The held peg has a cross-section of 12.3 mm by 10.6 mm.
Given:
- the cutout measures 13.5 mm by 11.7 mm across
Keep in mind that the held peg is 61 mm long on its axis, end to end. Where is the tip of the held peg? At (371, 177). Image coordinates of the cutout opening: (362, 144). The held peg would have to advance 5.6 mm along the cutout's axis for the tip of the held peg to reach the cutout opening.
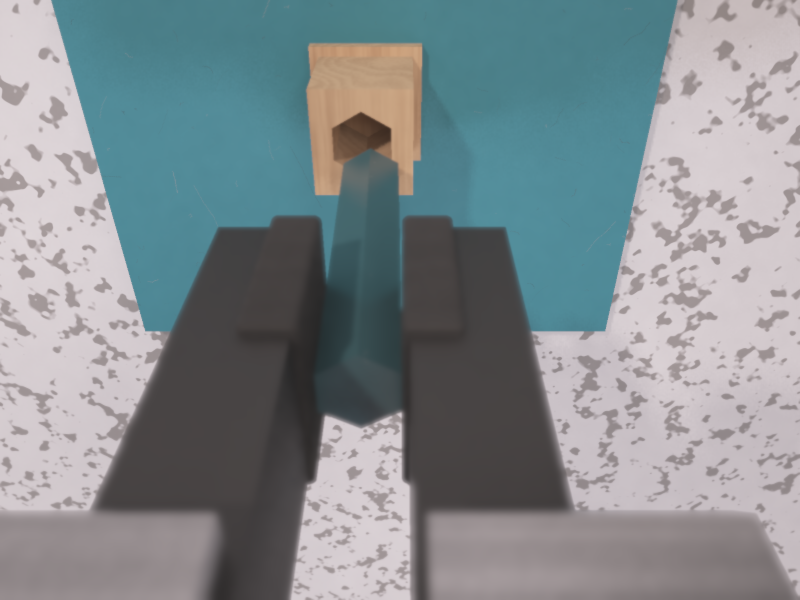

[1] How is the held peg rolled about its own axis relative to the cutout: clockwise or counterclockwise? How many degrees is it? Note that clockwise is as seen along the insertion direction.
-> 0.0 deg

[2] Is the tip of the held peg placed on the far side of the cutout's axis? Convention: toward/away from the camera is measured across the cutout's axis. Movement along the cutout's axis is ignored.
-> yes

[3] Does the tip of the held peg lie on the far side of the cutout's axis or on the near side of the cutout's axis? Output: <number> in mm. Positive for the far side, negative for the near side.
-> 4
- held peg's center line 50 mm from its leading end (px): (362, 338)
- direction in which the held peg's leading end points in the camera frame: [-0.02, -0.58, 0.81]
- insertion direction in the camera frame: [0.00, -0.58, 0.81]
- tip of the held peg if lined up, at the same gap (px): (360, 156)
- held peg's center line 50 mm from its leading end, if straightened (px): (356, 338)
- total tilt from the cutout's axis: 0.9 deg
